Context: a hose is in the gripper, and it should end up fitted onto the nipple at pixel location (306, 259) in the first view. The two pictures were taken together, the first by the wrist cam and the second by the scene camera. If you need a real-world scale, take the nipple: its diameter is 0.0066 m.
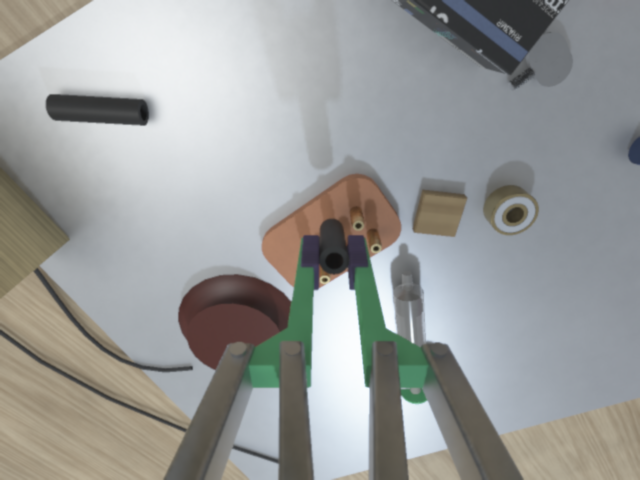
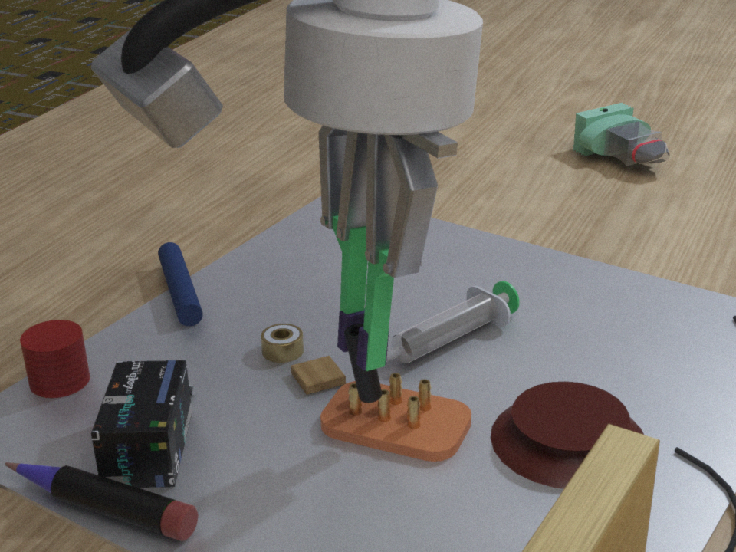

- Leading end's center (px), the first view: (331, 229)
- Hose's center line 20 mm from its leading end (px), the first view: (332, 243)
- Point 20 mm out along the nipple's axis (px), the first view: (304, 282)
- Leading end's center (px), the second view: (370, 395)
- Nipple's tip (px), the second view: (413, 398)
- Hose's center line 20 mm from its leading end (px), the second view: (363, 363)
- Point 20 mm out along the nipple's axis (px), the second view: (413, 364)
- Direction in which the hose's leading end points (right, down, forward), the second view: [0.17, 0.82, 0.55]
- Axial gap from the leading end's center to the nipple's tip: 1.1 mm
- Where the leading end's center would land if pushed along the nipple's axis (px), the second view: (370, 397)
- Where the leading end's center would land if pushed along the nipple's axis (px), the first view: (331, 228)
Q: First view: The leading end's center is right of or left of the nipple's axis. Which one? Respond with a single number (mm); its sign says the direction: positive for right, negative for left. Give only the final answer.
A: 12.0
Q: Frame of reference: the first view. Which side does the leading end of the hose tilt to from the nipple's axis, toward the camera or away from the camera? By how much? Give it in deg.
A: 10 deg away
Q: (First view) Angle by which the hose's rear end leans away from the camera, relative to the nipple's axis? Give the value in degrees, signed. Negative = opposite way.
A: -10
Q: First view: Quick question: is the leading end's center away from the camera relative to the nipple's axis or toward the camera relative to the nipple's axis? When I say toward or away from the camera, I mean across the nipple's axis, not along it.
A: Toward
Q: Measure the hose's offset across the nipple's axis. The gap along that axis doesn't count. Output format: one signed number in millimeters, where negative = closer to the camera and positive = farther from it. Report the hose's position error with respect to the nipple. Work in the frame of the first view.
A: -17.2
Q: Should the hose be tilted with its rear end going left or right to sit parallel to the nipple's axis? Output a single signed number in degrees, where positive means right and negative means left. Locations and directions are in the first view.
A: 0
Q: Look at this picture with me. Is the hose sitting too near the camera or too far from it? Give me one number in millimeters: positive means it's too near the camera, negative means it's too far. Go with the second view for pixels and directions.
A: -1.6 mm
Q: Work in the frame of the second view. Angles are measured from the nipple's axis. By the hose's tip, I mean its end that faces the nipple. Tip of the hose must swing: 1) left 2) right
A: 1
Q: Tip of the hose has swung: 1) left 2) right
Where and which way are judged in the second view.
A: 2
